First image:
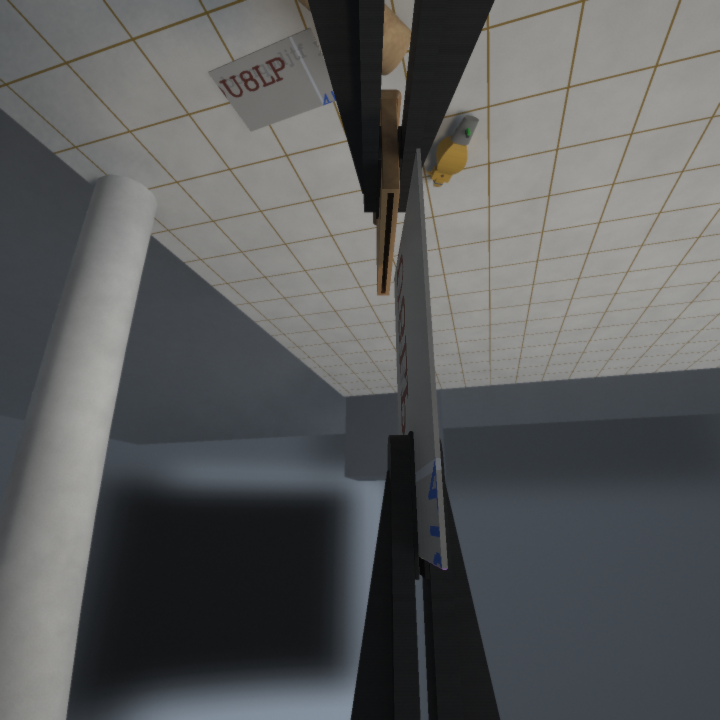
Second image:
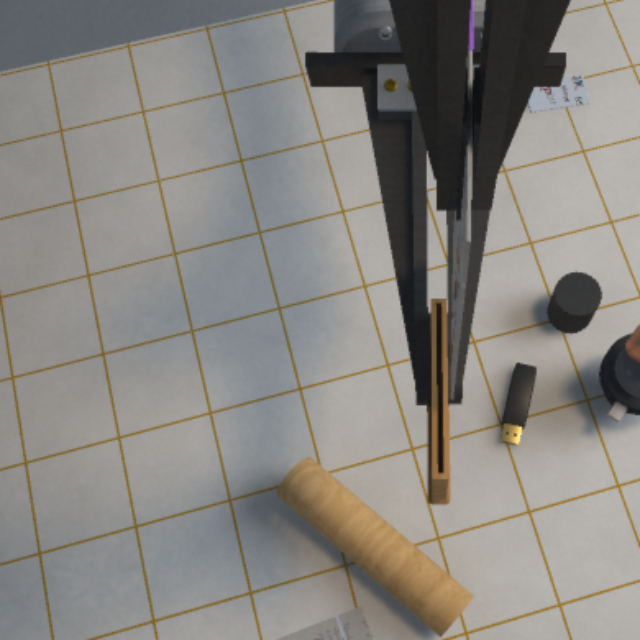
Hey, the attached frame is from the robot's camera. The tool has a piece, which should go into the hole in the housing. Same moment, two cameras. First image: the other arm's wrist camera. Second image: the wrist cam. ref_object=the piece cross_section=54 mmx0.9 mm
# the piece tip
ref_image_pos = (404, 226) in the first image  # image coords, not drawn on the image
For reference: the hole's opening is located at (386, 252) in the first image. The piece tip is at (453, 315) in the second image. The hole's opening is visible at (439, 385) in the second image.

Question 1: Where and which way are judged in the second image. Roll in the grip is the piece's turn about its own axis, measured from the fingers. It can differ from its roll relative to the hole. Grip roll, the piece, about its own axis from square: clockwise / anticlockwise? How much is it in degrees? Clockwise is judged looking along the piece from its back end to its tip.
Clockwise, 1°
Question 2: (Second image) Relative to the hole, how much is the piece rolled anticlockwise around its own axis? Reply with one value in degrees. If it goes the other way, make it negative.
-2
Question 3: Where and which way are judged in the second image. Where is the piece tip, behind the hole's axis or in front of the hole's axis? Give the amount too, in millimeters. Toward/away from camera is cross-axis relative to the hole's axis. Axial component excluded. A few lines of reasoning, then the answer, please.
The second image: tip at (453, 315), hole at (439, 385)
The first image: tip at (404, 226), hole at (386, 252)
Let g be the gap along the axis, d the offset away from the second image's camera, and s the offset to the right in the second image
s ≈ 2.6 mm
In the second image it looks 21.5 mm out along the axis: 0.33 g + 0.94 d - 0.02 s = 21.5
In the first image it looks -7.2 mm out along the axis: 0.81 g - 0.58 d + 0.08 s = -7.2
Solving: g = 5.8 mm, d = 20.9 mm
Final answer: Behind, 20.9 mm
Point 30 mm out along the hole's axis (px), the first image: (388, 332)
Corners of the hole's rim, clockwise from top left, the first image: (387, 194), (394, 194), (385, 292), (381, 292)
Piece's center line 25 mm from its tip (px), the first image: (407, 302)
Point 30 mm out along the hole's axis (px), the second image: (441, 347)
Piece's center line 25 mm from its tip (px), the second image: (456, 274)
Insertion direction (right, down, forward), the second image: [-0.01, 0.24, 0.97]
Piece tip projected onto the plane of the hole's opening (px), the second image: (452, 323)
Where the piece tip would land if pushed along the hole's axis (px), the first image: (403, 210)
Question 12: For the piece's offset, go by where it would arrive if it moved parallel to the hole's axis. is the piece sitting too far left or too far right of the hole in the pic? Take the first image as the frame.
too far right
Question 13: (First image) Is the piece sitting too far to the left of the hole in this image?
No
